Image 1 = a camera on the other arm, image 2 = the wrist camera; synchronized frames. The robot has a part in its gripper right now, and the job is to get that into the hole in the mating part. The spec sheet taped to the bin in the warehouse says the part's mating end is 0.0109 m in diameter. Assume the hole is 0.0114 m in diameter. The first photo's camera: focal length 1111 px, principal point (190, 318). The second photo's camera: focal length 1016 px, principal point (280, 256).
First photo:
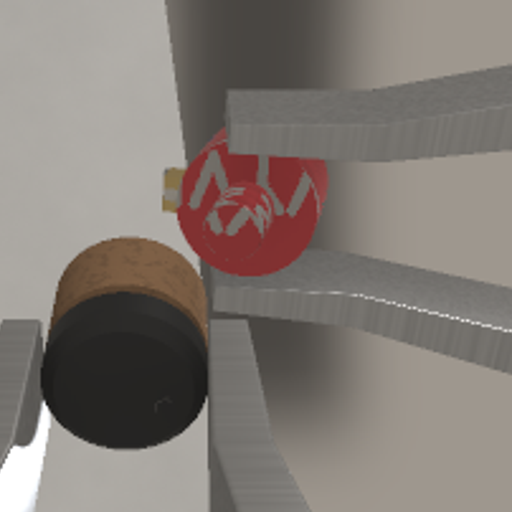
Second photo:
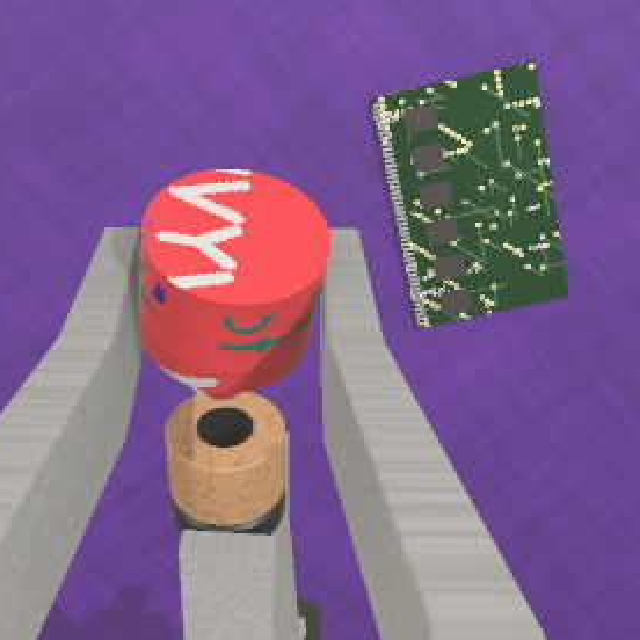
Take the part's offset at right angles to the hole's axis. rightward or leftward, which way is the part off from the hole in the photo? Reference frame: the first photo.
rightward
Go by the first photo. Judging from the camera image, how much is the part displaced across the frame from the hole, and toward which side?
17 mm toward the right
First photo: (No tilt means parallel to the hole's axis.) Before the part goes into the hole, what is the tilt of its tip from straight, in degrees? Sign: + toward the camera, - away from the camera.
+8°
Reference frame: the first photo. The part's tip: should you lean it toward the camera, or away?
away
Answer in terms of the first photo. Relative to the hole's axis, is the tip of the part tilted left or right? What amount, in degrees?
12° left
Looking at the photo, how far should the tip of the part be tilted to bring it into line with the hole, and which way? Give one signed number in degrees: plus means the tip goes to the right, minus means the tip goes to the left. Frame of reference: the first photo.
12°
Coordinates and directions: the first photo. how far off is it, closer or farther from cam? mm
farther, 2 mm
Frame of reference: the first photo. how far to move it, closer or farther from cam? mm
closer, 2 mm
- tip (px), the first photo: (232, 232)
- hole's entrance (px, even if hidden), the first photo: (131, 302)
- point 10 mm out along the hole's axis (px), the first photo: (133, 271)
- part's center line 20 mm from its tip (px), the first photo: (251, 200)
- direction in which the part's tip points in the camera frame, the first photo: [-0.21, 0.38, -0.90]
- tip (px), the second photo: (217, 374)
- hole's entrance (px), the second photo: (225, 426)
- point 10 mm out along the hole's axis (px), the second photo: (223, 387)
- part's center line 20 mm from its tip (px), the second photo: (228, 296)
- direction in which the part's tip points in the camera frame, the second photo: [-0.13, 0.68, 0.72]
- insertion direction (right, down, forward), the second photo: [0.00, 0.83, 0.55]
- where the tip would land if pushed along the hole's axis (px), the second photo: (222, 491)
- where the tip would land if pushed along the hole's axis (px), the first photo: (238, 312)
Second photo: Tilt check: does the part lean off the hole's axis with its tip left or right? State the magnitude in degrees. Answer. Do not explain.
6° left
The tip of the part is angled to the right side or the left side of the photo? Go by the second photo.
It is angled to the left side.
